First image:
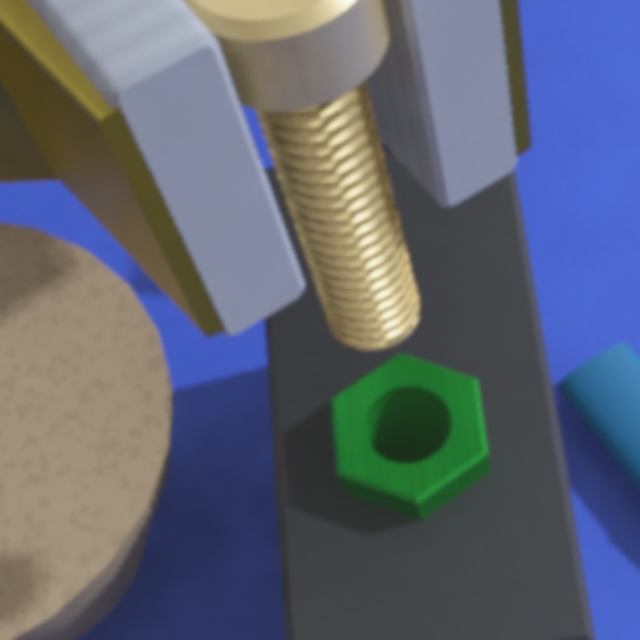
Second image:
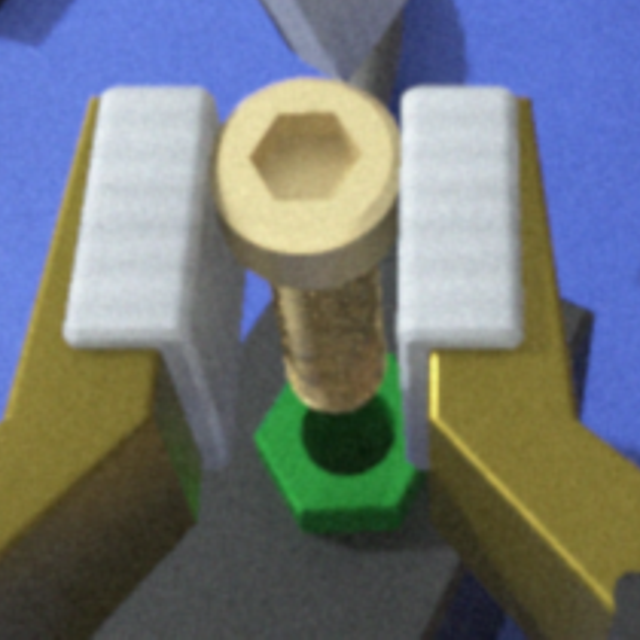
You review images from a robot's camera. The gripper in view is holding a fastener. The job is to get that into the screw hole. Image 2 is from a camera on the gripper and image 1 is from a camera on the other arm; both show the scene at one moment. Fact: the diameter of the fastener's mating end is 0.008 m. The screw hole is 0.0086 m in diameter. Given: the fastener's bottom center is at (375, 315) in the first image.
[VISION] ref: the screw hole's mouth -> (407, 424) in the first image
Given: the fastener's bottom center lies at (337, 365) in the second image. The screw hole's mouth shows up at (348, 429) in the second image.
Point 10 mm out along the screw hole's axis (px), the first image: (395, 370)
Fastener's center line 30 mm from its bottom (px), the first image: (289, 24)
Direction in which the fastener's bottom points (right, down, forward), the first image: [0.09, 0.45, 0.89]
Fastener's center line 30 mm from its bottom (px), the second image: (310, 192)
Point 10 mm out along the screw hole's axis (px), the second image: (342, 378)
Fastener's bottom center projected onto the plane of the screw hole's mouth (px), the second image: (347, 451)
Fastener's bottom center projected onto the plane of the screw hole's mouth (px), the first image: (396, 409)
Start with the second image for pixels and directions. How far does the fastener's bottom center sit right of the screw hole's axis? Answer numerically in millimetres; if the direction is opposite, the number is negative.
0
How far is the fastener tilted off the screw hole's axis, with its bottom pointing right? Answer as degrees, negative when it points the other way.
+1
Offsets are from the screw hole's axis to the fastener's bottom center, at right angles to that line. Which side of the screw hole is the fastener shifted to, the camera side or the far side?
The camera side, 2 mm.
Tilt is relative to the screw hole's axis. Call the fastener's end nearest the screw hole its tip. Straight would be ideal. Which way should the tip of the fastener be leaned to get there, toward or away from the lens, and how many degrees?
Toward the lens, 5°
